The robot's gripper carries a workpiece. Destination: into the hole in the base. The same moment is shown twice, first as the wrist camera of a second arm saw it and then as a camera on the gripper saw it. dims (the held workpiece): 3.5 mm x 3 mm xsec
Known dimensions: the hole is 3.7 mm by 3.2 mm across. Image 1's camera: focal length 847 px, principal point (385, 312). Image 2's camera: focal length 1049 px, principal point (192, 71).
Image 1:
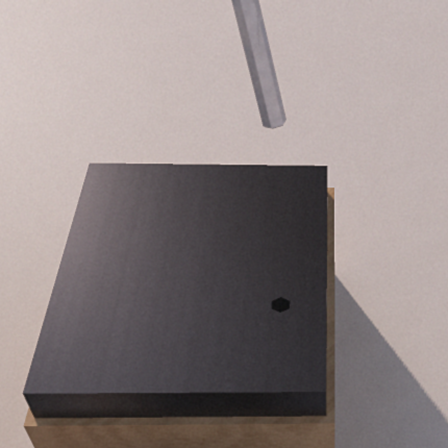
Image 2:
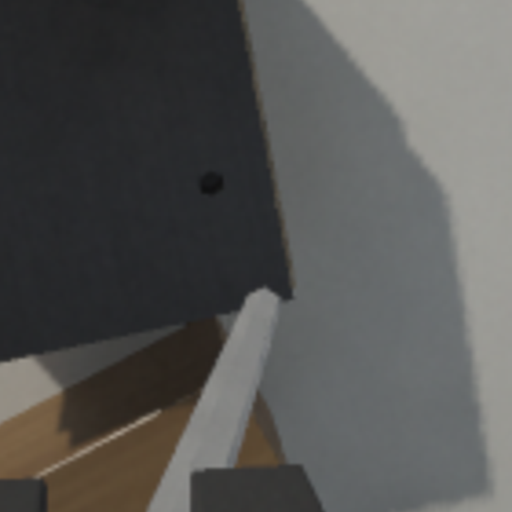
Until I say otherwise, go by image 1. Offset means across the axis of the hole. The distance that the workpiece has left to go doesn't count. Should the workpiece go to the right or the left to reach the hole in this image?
The left

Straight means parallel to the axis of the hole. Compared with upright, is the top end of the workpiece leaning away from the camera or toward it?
away

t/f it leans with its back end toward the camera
false

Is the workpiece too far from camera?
No

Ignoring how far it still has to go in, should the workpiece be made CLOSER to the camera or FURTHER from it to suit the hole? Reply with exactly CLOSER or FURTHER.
FURTHER

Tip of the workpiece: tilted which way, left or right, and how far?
9° to the right

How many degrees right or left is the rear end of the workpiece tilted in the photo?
9° left.

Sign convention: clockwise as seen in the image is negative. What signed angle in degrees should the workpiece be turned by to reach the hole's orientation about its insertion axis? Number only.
11
